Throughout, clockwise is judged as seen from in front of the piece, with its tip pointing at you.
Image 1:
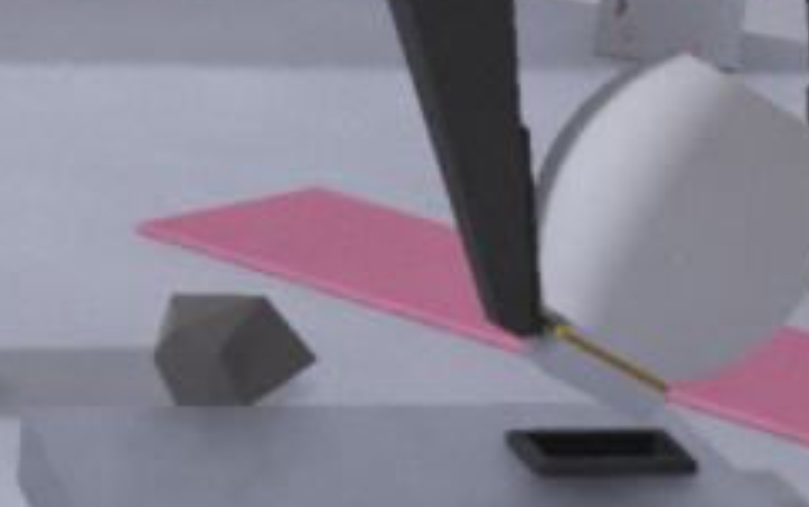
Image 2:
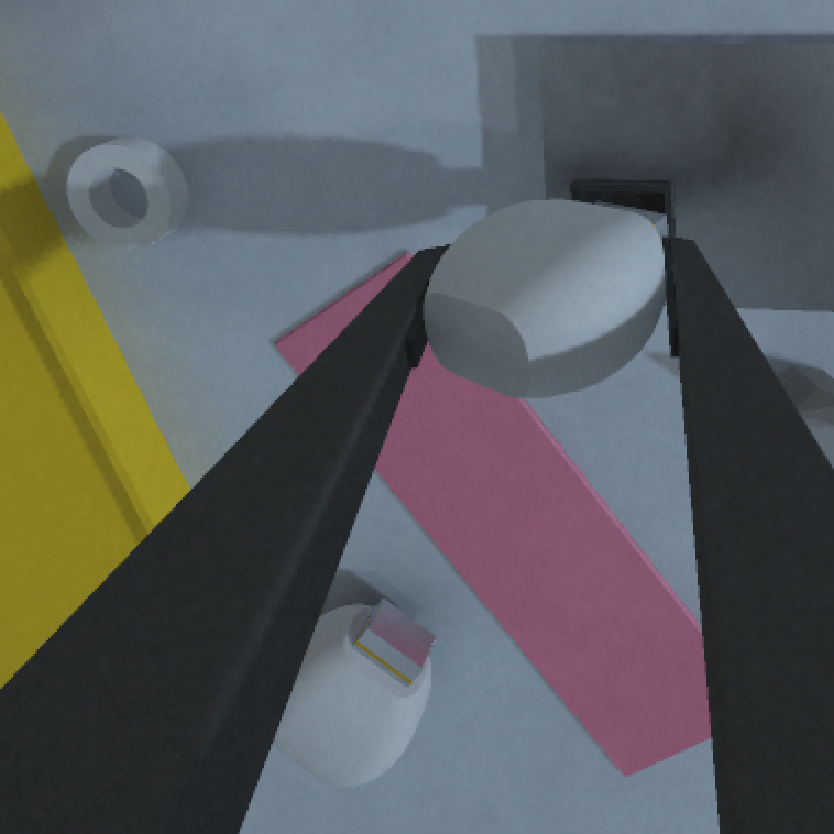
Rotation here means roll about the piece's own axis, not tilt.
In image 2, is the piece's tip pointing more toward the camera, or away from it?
Away

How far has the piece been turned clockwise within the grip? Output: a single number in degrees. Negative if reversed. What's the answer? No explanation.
4
